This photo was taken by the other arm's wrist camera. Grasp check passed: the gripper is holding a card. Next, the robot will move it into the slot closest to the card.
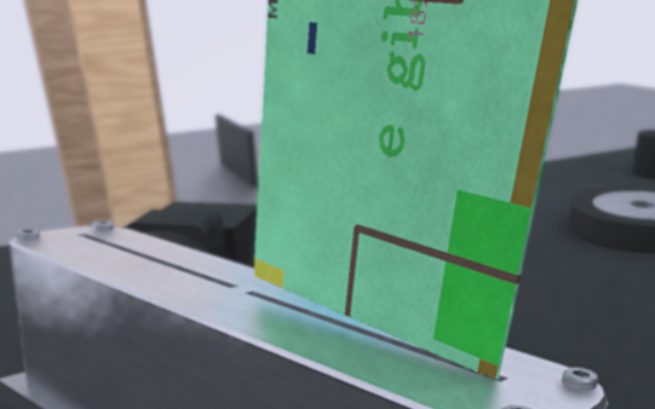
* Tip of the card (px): (360, 321)
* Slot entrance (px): (359, 330)
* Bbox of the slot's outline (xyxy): [244, 291, 507, 381]
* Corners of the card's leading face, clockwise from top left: (258, 279), (262, 278), (490, 375), (487, 377)
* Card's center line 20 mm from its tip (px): (374, 202)
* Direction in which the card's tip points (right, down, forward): [-0.11, 0.91, 0.41]
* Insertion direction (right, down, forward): [-0.07, 0.92, 0.38]
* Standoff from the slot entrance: 2 mm
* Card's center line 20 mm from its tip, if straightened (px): (369, 200)
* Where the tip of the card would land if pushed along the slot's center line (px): (359, 330)
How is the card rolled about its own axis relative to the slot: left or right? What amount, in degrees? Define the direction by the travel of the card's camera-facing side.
2° left
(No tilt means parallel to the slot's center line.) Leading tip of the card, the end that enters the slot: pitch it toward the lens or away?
Toward the lens
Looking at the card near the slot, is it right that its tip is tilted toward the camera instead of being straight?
No
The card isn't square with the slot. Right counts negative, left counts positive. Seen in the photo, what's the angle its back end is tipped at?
-2°
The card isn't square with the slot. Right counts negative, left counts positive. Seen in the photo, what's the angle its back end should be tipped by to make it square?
2°
